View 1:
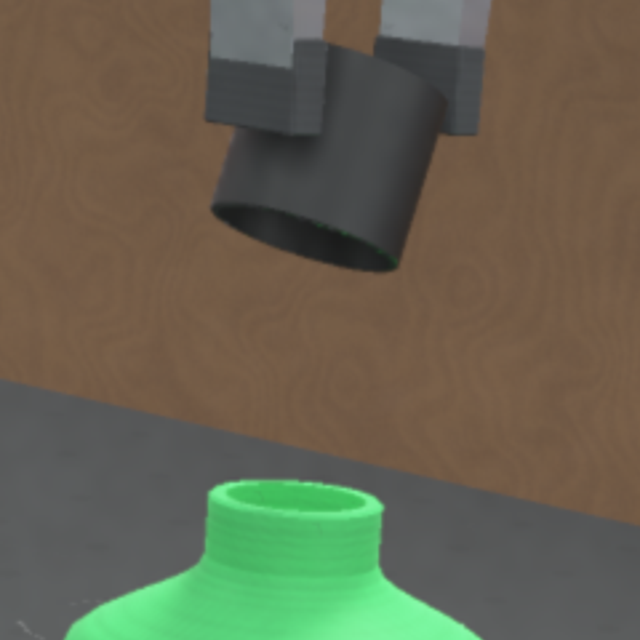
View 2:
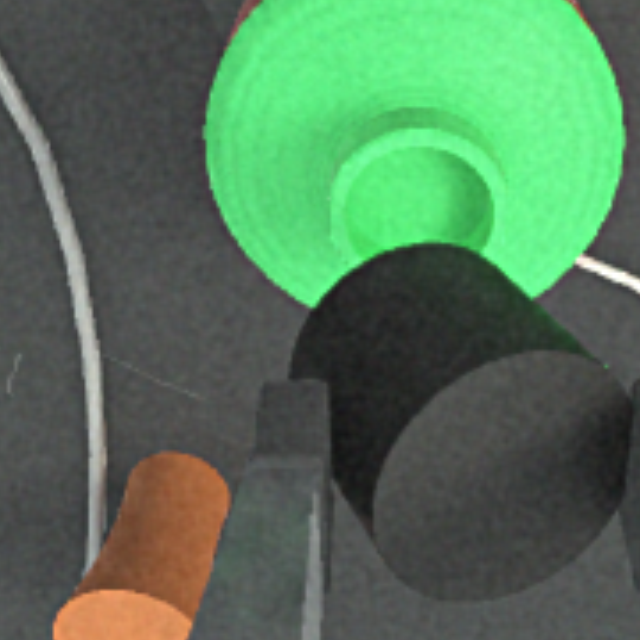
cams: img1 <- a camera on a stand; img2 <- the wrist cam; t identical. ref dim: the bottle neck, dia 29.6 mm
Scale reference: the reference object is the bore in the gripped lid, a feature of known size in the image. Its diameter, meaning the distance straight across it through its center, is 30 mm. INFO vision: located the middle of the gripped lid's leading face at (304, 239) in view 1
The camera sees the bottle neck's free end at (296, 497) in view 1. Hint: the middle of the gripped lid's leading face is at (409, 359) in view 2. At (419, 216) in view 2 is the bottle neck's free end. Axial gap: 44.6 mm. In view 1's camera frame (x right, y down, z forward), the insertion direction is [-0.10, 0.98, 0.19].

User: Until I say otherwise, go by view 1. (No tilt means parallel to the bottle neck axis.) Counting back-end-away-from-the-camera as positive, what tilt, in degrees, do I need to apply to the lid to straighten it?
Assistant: -18 degrees

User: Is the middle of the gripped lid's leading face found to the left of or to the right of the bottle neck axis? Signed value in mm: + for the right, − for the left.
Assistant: -2

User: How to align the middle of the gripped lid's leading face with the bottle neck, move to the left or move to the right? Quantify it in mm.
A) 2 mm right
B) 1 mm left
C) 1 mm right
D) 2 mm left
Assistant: A

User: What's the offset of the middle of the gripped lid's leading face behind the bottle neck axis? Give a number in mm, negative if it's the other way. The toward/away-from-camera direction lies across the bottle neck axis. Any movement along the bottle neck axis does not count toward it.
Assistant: -1

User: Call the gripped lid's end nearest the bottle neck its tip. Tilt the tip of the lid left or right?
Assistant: Right

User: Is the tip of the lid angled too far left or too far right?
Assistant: Too far left
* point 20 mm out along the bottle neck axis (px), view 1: (304, 382)
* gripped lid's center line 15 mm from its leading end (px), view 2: (457, 418)
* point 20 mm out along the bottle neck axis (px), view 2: (422, 274)
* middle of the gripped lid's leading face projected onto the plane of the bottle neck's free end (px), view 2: (405, 213)
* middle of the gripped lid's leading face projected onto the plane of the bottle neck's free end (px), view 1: (285, 498)

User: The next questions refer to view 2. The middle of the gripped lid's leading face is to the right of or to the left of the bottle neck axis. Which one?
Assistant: left

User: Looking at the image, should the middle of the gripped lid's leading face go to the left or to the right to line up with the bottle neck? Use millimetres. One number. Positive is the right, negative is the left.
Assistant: 2
